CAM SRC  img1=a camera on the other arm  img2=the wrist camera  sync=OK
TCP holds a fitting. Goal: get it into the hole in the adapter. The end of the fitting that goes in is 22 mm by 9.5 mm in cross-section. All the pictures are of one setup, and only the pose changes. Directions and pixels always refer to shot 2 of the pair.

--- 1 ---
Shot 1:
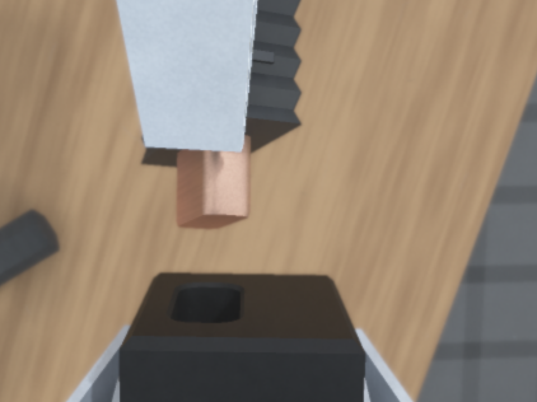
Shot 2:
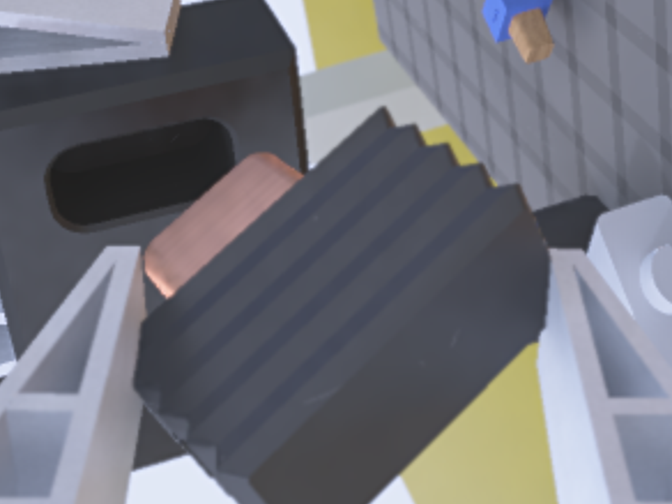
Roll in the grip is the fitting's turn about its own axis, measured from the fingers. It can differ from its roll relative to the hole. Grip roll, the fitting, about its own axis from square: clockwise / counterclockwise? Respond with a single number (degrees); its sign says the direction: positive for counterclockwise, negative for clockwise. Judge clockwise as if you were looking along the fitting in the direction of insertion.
28
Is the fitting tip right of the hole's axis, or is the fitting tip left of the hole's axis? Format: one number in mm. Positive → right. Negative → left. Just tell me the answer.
6
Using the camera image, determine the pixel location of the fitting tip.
[215, 221]
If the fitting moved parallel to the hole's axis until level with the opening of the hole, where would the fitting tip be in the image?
[192, 166]
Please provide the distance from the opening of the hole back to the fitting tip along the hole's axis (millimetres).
14

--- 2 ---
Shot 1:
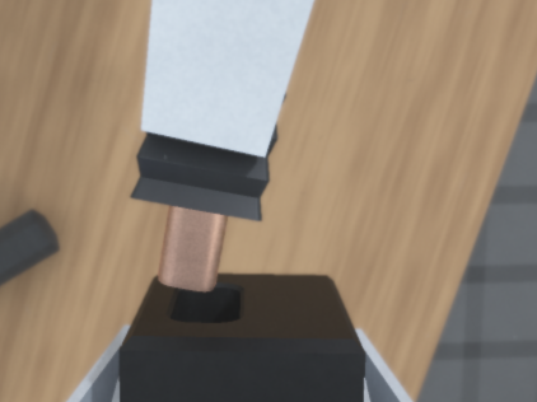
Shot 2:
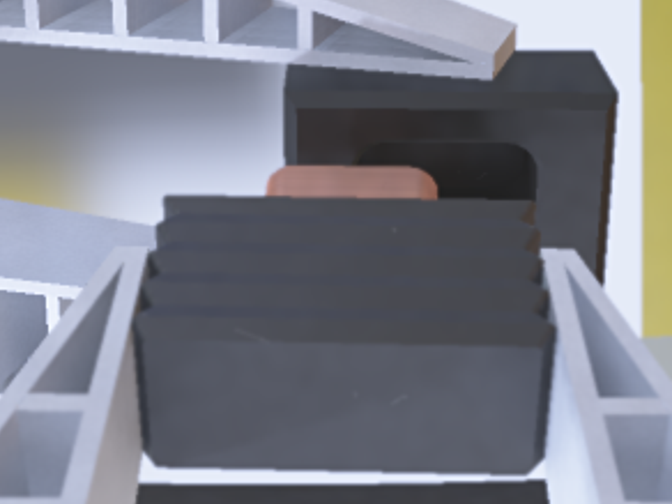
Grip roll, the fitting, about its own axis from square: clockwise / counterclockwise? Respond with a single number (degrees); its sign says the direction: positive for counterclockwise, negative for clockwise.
0
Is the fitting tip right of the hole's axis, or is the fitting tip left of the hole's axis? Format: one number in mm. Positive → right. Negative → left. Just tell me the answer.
-13
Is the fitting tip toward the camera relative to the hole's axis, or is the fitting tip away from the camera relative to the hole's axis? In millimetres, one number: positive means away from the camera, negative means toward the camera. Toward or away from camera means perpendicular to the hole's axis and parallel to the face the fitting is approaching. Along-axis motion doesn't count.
-4
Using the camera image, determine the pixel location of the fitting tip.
[351, 196]
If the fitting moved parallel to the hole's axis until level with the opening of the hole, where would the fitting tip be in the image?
[351, 170]
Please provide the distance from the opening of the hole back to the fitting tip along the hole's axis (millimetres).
9

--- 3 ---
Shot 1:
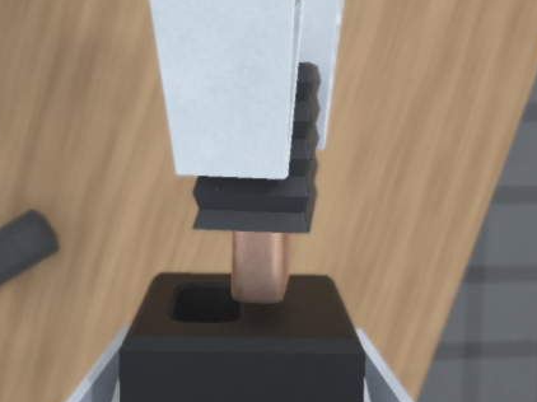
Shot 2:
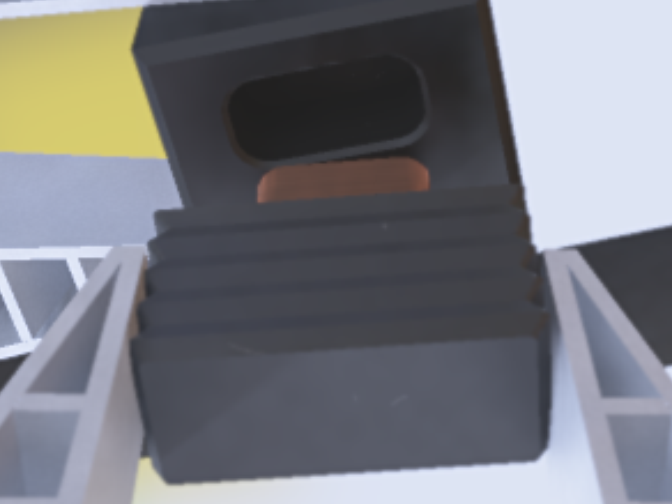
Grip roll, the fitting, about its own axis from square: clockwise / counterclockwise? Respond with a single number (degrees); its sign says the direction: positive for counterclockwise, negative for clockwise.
6
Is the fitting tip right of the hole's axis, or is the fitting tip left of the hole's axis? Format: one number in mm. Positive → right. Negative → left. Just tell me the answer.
3
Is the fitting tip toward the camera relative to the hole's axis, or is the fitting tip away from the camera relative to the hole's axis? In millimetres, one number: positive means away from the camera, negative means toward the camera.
10
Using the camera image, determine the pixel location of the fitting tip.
[345, 190]
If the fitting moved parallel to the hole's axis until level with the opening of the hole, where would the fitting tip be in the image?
[345, 178]
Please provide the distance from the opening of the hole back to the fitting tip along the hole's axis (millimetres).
3

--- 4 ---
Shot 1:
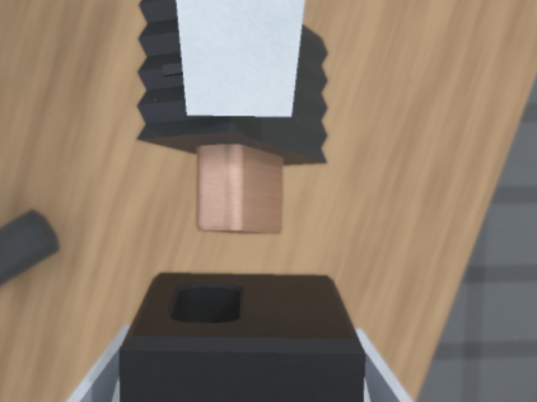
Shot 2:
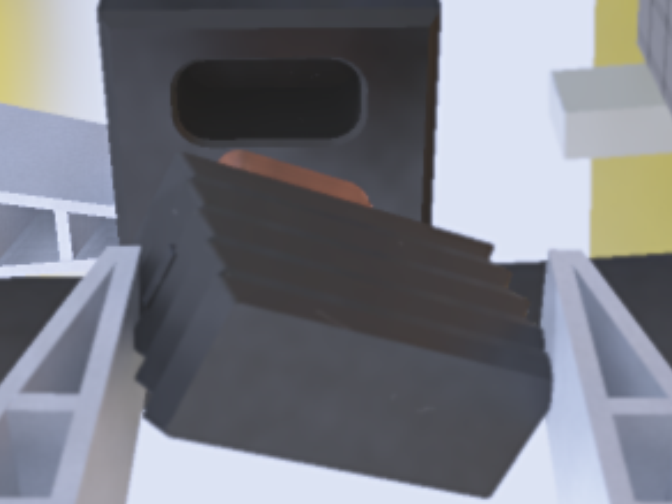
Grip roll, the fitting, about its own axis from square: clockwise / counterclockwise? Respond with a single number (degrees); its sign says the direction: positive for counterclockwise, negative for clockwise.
-27
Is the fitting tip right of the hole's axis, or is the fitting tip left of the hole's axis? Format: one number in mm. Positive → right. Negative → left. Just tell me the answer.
2
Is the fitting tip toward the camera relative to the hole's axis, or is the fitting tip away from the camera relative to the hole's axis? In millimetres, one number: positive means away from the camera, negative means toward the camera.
6
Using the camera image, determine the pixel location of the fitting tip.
[283, 195]
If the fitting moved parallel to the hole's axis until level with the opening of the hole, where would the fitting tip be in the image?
[284, 141]
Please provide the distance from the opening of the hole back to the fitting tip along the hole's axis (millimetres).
13

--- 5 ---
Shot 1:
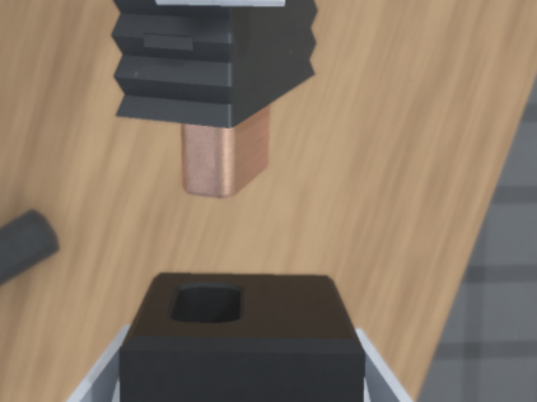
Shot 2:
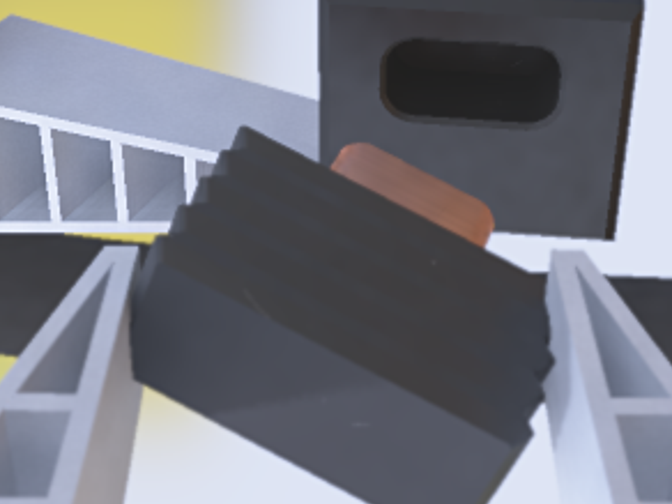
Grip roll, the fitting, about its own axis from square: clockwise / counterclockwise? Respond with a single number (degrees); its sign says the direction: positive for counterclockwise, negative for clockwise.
-21
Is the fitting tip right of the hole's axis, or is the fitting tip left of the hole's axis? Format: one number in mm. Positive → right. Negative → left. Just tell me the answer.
-6
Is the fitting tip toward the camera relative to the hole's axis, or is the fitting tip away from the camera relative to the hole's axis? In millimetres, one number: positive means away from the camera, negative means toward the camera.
4
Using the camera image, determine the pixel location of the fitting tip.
[412, 198]
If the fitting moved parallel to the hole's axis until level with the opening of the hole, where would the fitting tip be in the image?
[426, 104]
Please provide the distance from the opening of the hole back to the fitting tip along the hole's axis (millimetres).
25

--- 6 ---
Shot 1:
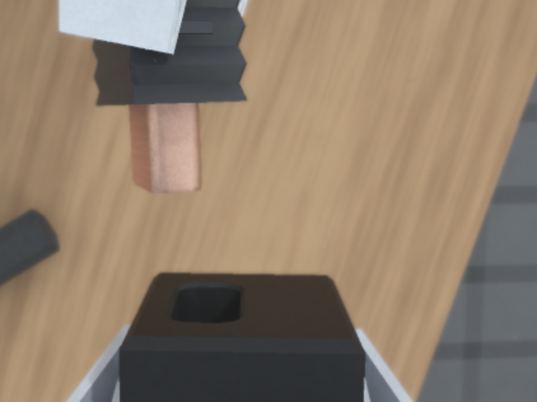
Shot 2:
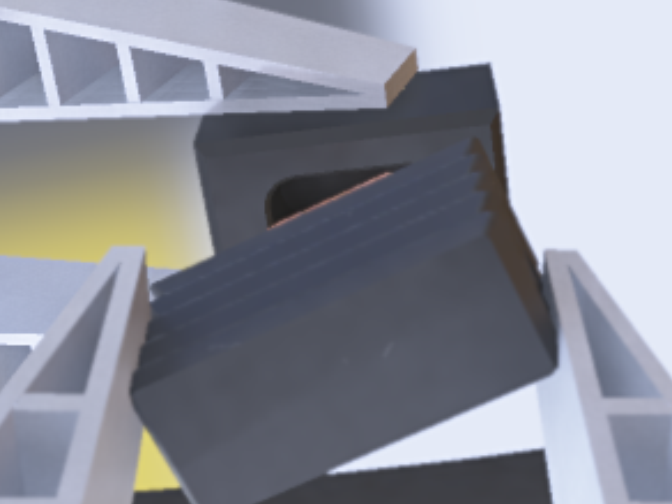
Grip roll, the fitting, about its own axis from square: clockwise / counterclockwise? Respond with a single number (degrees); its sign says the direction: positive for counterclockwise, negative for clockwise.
27
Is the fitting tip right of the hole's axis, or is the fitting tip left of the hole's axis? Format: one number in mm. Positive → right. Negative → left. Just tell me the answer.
-1
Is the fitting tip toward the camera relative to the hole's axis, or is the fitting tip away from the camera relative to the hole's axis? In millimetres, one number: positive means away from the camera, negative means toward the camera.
-8
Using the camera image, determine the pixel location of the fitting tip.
[344, 227]
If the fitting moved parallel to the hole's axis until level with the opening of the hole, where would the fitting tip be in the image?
[348, 164]
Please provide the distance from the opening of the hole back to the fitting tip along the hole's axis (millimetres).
22
